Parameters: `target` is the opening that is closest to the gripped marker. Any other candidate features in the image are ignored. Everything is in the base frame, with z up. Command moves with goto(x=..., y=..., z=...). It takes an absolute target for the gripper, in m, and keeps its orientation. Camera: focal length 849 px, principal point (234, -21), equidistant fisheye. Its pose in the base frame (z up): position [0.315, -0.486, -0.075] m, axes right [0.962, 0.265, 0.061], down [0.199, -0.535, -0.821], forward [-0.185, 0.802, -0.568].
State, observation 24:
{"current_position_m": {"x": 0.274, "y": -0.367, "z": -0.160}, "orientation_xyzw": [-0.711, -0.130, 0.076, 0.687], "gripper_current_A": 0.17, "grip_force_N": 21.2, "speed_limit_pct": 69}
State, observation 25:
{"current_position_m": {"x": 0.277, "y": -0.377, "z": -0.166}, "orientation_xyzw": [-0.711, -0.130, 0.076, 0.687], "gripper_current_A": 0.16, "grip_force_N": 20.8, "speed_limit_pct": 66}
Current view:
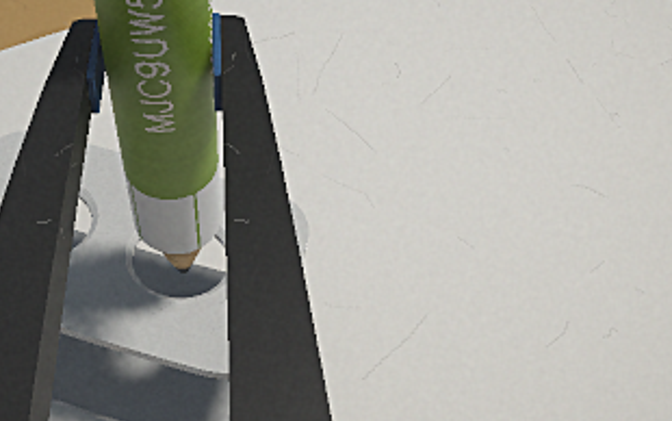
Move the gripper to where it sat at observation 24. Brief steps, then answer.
Now at {"x": 0.277, "y": -0.377, "z": -0.166}
Move by {"x": -0.003, "y": 0.010, "z": 0.006}
x: 0.277 - 0.003 = 0.274
y: -0.377 + 0.010 = -0.367
z: -0.166 + 0.006 = -0.160
Final answer: goto(x=0.274, y=-0.367, z=-0.160)
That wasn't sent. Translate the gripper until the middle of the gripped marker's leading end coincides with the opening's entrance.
goto(x=0.274, y=-0.372, z=-0.168)
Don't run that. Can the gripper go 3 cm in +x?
goto(x=0.307, y=-0.377, z=-0.166)
